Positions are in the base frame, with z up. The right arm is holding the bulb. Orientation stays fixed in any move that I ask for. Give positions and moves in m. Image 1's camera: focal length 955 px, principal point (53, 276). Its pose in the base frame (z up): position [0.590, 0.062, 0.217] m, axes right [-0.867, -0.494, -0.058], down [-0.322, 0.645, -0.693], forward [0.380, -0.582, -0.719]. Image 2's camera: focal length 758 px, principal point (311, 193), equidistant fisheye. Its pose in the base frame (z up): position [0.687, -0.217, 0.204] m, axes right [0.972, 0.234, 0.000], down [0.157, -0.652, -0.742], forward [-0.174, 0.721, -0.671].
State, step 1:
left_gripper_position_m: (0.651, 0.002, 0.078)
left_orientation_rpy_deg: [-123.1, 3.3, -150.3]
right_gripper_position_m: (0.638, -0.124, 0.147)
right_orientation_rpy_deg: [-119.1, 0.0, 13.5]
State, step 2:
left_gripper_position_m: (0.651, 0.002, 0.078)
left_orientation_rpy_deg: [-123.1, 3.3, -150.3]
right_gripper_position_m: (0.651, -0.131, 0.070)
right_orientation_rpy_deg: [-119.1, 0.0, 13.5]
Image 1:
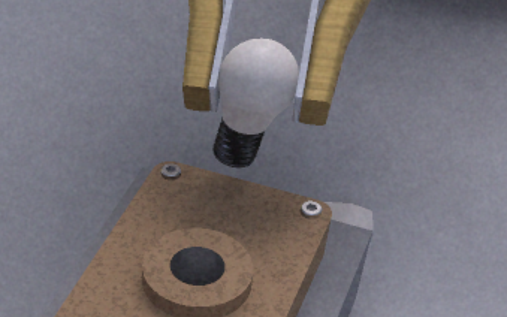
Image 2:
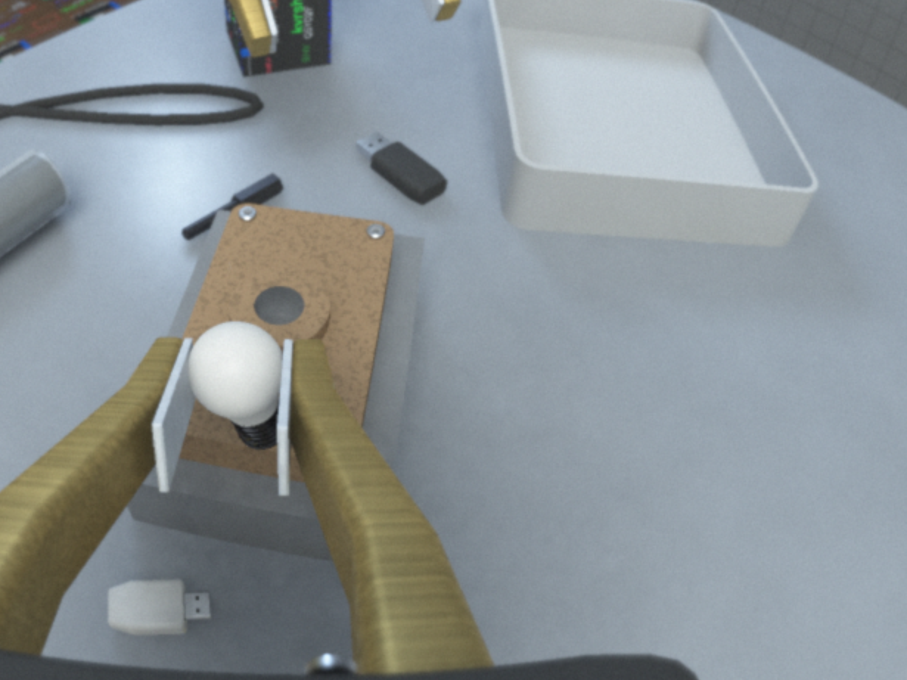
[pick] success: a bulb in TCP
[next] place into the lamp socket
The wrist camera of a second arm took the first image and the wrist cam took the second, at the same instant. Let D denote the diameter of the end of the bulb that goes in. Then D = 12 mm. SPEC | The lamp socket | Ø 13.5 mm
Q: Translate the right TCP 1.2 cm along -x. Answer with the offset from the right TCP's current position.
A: (-0.012, 0.000, 0.000)
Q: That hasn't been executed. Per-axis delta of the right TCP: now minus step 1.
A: (0.013, -0.007, -0.077)
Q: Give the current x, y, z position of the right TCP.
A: (0.651, -0.131, 0.070)
